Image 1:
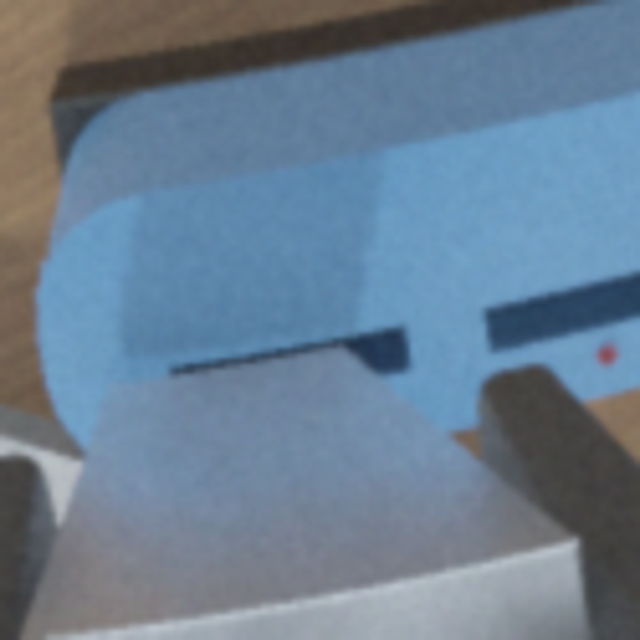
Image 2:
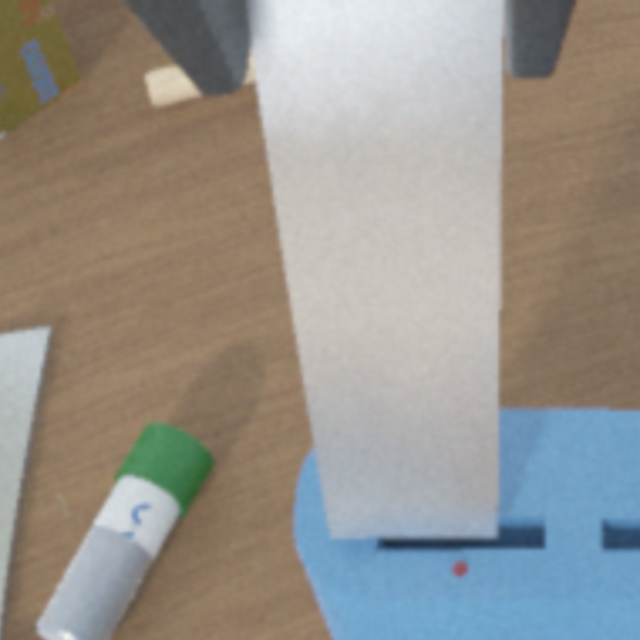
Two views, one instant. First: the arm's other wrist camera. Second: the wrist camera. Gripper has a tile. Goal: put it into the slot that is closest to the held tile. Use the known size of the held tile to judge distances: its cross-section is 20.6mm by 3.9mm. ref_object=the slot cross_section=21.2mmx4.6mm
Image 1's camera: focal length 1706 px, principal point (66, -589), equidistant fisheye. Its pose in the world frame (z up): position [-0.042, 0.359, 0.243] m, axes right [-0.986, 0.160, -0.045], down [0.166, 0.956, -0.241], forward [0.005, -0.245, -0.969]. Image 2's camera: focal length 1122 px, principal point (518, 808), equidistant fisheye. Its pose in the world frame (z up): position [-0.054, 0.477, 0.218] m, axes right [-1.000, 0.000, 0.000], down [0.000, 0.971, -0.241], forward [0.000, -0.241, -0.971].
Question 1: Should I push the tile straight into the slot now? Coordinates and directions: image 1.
No. Tilt the tile's rear end 12 degrees further from the camera, pivoting on its leading end. Shift the tile 5.7 mm to the right. Then push it straight in.
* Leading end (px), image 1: (229, 388)
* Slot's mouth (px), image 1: (291, 370)
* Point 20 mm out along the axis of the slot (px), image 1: (312, 446)
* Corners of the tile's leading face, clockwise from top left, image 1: (108, 385), (341, 345), (348, 387), (115, 427)
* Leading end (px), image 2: (414, 526)
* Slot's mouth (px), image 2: (461, 533)
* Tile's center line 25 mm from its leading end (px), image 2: (402, 377)
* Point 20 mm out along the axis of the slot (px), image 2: (452, 449)
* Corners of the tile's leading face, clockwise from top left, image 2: (334, 515), (497, 515), (497, 538), (331, 539)
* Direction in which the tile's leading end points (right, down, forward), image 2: [-0.02, 0.44, 0.90]
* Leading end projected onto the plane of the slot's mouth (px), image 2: (415, 534)
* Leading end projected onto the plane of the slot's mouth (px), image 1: (228, 381)
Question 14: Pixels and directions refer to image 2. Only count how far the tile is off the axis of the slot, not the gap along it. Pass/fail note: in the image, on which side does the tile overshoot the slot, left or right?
Left
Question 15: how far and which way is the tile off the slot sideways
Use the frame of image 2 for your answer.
5.6 mm left
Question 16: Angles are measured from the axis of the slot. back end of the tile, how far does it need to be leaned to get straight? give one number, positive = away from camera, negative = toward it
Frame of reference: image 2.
-12°
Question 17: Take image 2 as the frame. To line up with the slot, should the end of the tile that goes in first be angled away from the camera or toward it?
away
